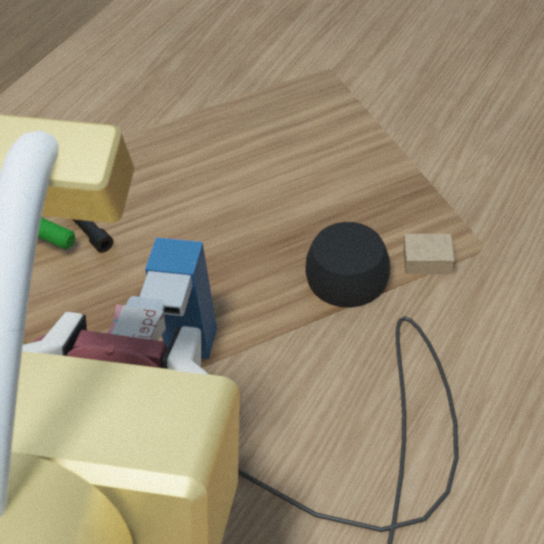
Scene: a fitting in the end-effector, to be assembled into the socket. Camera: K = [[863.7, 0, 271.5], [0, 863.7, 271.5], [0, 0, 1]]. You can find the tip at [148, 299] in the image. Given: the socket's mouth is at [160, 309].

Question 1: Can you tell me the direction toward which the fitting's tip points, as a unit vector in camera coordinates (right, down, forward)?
[0.18, -0.67, 0.72]
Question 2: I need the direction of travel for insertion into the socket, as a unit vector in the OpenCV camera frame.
[0.17, -0.76, 0.63]
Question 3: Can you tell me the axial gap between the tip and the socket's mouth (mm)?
11
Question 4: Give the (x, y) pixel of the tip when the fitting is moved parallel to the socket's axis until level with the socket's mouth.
[154, 281]
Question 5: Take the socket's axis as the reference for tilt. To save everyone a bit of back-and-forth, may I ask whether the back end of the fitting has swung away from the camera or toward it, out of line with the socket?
Toward
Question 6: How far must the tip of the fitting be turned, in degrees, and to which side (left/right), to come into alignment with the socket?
3 degrees, left
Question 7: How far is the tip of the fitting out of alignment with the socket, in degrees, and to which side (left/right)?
3 degrees, right
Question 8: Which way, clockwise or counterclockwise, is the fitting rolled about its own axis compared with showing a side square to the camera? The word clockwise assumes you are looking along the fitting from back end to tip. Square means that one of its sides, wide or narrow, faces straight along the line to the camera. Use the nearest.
counterclockwise
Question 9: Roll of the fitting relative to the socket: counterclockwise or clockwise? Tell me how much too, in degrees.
2° clockwise
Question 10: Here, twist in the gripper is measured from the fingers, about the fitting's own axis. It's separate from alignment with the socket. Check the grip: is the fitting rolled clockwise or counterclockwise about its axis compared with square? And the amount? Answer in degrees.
0°
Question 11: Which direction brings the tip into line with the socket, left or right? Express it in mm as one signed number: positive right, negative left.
7
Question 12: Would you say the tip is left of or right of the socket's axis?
left
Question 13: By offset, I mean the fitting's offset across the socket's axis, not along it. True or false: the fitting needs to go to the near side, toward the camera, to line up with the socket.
False
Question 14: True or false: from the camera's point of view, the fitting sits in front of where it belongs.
True
